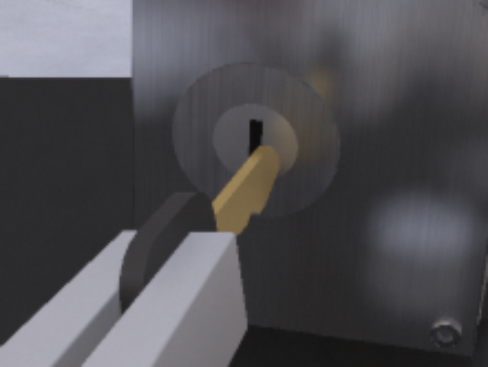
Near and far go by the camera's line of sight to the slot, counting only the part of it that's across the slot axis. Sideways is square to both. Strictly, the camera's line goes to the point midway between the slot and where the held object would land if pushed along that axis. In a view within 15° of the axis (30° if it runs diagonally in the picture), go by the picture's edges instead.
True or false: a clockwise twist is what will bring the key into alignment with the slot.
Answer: True
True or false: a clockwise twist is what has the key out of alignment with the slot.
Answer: False
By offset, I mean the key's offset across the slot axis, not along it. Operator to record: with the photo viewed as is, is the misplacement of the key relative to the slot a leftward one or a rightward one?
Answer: Rightward
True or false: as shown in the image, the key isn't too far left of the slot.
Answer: True
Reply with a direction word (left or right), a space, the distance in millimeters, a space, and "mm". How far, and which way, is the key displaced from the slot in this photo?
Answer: right 4.3 mm
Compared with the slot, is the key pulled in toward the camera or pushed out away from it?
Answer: Pushed out
